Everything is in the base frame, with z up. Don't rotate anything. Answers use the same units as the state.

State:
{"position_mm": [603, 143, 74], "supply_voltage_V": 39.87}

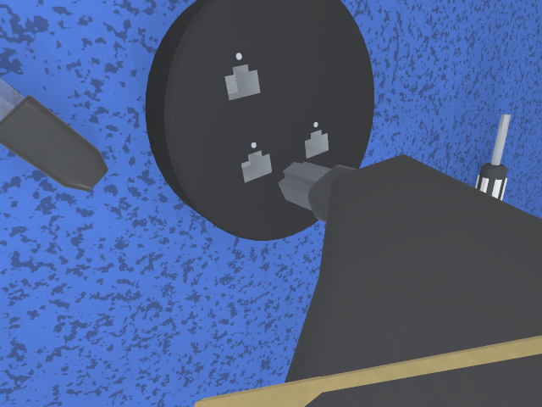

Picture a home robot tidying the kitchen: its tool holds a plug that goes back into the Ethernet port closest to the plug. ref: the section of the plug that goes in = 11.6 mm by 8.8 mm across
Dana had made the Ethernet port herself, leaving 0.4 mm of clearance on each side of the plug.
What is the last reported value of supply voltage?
39.87 V

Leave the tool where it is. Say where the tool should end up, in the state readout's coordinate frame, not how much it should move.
[603, 143, 74]

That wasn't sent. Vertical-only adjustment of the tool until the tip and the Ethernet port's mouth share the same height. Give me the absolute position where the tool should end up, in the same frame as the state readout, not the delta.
[603, 143, 53]
